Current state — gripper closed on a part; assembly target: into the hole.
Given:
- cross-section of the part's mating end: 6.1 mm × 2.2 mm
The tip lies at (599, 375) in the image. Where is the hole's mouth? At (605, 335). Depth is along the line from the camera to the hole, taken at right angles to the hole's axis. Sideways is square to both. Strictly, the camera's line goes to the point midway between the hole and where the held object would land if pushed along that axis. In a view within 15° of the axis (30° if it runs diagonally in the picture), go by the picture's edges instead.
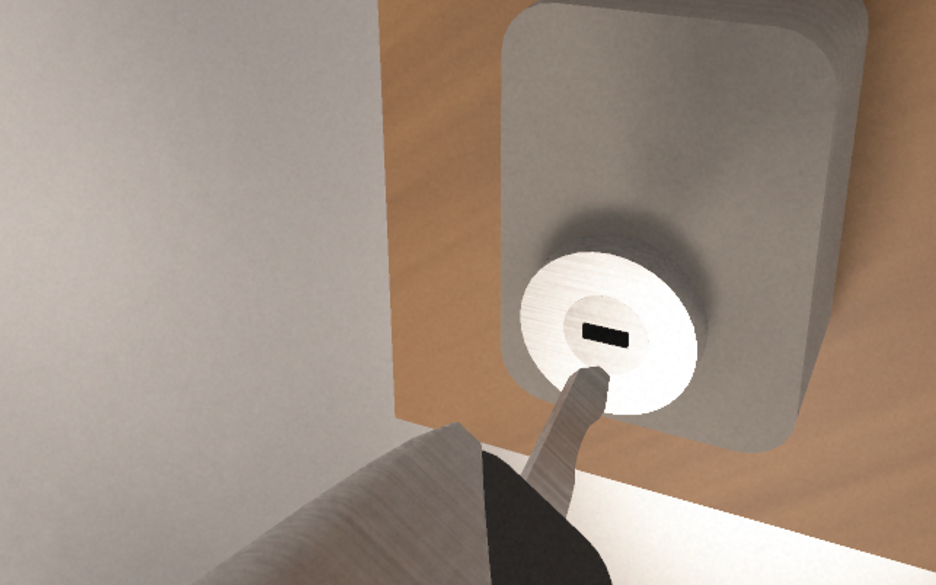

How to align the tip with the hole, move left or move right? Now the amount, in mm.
2.1 mm left
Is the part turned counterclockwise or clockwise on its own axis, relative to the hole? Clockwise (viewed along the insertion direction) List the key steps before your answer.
Across its tip, its midline runs from (593, 370) to (604, 380)
Matched to the hole, that would run from (592, 373) to (606, 376)
So it's rolled about 41° clockwise
Answer: Clockwise
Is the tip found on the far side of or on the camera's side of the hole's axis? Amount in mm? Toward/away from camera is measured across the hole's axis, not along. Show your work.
Tip at (599, 375), hole at (605, 335)
Gap along the axis ≈ 13.3 mm
Pushed straight in, it lands at (631, 323)
Its miss has a component of 24.0 px towards the camera
Scale that way ≈ 6.09 px/mm
Offset = 24.0 / 6.09 = 3.9 mm
Answer: 3.9 mm to the camera's side
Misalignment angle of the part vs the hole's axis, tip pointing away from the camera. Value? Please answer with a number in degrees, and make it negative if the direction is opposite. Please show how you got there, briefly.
If it were straight, the part would be seen about 38° from end-on
It's seen about 39° from end-on
Its back end leans 39 - 38 = 1° away from the camera, so its tip points towards the camera
Answer: -1
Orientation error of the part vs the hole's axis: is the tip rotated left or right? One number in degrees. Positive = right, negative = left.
-5
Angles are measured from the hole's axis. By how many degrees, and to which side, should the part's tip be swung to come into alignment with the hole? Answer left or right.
5 degrees, right
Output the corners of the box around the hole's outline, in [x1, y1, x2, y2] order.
[582, 321, 629, 348]
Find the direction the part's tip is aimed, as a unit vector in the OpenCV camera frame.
[0.39, -0.41, 0.83]
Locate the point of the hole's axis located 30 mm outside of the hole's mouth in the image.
(521, 464)
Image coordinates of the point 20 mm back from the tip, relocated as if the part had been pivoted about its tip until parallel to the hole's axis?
(540, 470)
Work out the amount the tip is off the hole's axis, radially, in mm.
4.5
